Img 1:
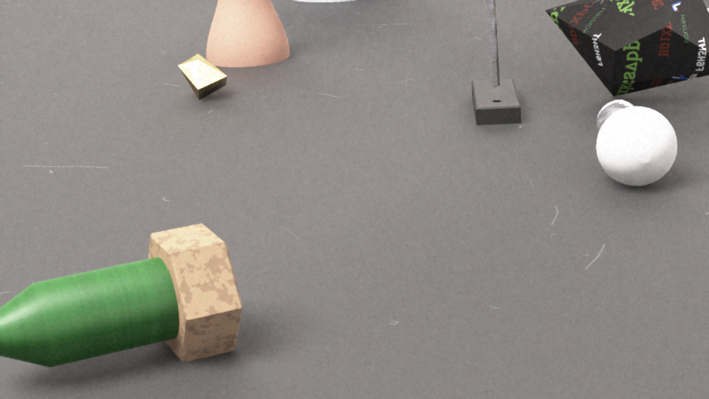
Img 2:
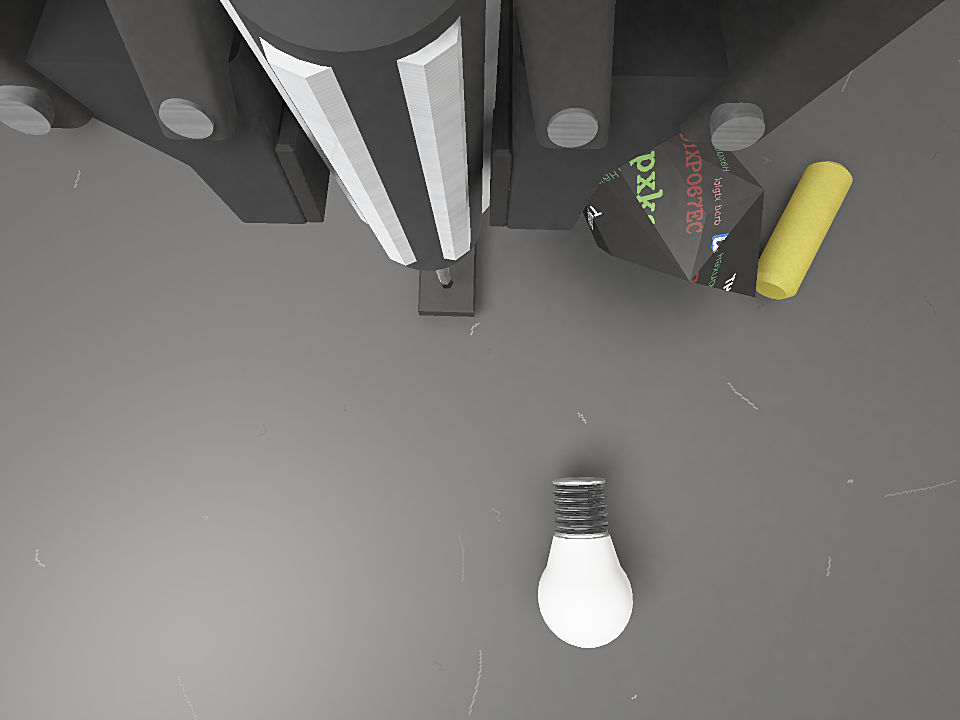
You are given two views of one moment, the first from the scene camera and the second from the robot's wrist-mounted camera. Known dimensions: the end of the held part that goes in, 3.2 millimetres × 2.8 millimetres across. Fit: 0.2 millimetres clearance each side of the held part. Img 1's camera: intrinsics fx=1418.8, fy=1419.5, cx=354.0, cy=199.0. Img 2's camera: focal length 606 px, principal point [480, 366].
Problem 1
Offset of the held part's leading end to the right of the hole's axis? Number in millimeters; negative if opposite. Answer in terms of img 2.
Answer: -0.4
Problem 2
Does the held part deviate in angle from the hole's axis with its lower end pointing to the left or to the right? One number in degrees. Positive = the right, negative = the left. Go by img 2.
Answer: 2
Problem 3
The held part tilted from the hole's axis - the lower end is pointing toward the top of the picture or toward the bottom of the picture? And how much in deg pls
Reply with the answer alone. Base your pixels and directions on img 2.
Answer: Up, 4°
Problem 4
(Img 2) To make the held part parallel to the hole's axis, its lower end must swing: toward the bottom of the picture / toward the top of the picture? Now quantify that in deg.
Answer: Down, 4°
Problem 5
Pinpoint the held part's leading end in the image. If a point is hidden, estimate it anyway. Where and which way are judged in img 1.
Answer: [495, 85]
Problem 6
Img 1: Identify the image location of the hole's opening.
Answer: [496, 101]
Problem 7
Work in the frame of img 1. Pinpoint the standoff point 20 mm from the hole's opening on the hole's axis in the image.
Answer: [495, 45]
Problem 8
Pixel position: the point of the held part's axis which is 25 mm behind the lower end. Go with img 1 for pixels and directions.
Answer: [491, 16]
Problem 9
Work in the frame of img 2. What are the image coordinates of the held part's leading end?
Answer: [445, 279]
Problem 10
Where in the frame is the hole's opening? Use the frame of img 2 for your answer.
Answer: [447, 282]
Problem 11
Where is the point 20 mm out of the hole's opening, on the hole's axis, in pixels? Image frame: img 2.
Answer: [445, 261]
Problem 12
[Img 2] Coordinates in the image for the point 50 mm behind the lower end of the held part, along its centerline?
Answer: [430, 224]
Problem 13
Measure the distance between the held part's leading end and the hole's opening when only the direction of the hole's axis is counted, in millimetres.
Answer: 5.8 mm
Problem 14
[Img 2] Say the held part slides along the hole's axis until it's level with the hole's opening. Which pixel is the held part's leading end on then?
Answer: [445, 284]
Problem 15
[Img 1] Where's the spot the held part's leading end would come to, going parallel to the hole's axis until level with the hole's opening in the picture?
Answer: [495, 101]
